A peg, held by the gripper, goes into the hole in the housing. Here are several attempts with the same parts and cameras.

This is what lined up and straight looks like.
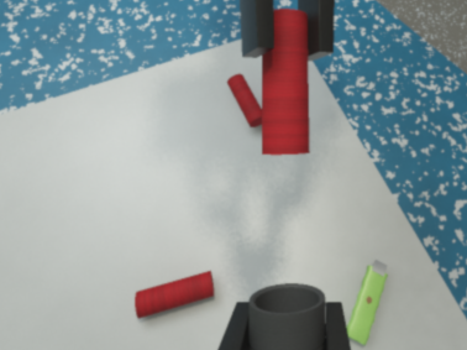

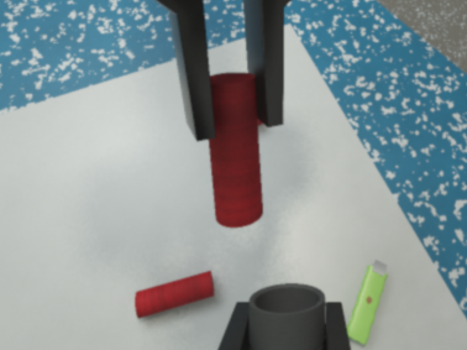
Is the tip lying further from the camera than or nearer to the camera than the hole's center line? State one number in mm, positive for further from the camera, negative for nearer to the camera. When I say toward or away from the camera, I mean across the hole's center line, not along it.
7.8
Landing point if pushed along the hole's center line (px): (239, 292)

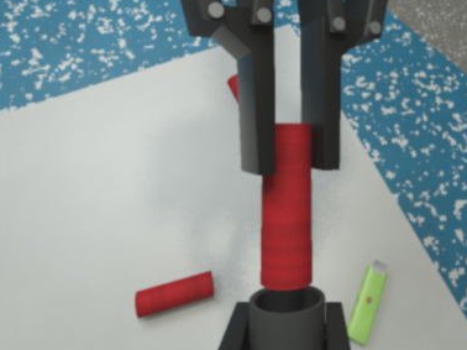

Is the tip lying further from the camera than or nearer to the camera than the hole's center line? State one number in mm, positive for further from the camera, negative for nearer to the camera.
-6.3
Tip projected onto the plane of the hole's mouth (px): (286, 305)

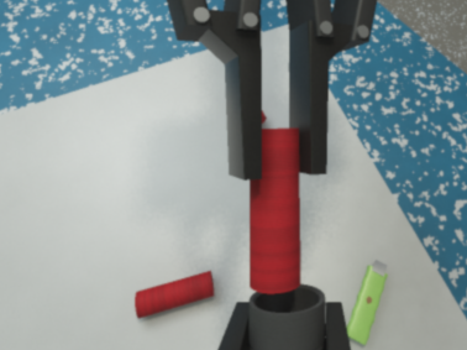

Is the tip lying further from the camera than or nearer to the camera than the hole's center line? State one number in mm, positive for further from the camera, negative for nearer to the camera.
-3.7
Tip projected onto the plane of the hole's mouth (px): (275, 302)

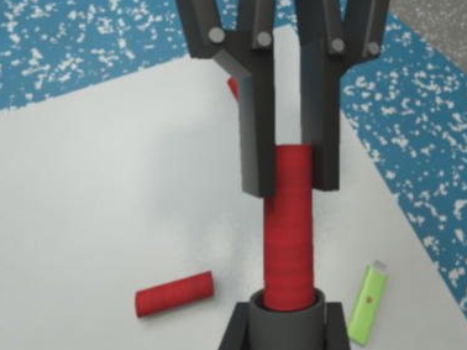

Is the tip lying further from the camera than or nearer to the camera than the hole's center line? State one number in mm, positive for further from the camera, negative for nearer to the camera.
-1.9
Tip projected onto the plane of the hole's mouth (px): (289, 299)

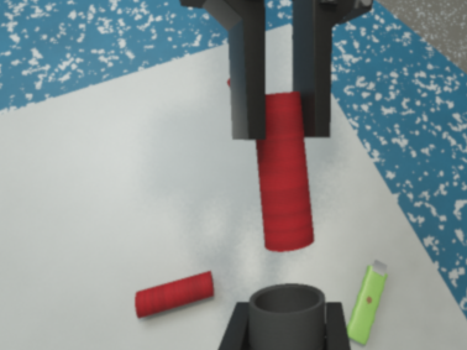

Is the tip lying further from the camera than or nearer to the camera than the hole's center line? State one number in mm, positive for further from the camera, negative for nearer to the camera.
-2.4
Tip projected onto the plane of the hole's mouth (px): (290, 300)

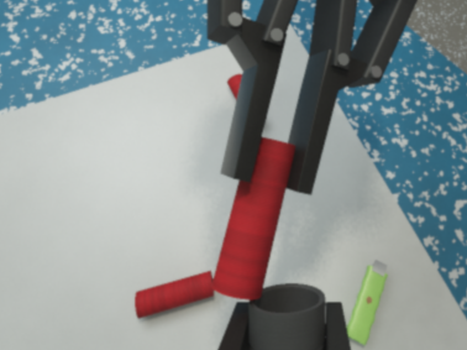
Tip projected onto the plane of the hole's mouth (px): (236, 300)

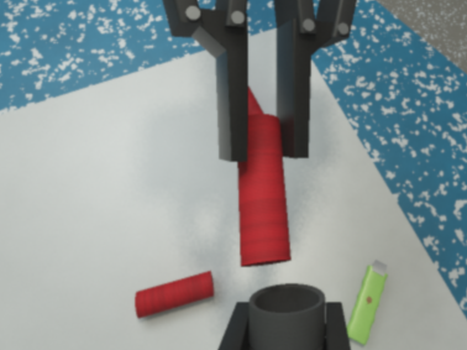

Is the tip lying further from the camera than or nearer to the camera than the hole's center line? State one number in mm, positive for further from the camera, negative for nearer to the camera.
-2.9
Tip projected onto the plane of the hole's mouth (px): (266, 302)
